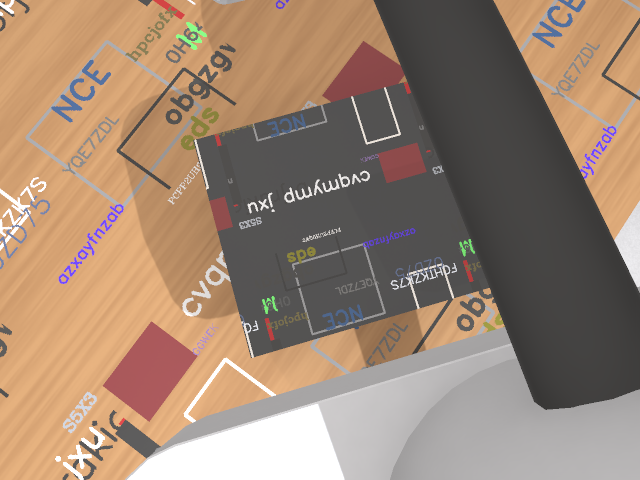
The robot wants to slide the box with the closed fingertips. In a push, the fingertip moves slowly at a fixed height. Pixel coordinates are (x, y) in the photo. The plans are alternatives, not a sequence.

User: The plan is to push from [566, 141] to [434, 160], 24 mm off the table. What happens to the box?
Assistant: It slides, and turns counterclockwise by about 5° (seen from above).

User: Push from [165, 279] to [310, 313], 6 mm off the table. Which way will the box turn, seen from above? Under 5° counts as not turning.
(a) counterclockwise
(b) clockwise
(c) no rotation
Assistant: a

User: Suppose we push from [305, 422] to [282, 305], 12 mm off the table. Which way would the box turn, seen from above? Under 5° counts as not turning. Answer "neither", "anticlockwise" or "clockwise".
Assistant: clockwise
